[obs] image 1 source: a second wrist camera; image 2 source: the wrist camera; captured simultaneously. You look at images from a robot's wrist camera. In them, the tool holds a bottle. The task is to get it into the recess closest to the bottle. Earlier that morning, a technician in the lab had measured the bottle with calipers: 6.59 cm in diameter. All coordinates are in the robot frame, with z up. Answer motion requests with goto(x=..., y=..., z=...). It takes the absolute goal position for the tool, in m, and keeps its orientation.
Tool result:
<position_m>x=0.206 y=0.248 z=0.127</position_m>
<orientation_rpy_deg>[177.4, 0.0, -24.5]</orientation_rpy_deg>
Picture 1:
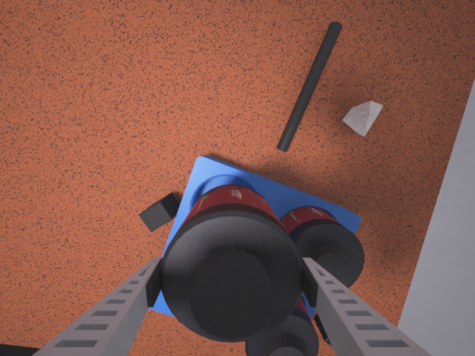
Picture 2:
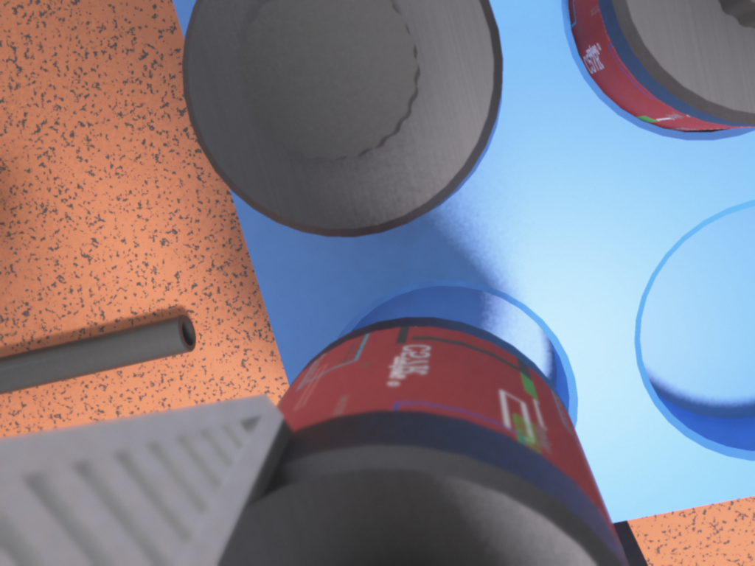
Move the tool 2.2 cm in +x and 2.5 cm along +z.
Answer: goto(x=0.228, y=0.248, z=0.152)
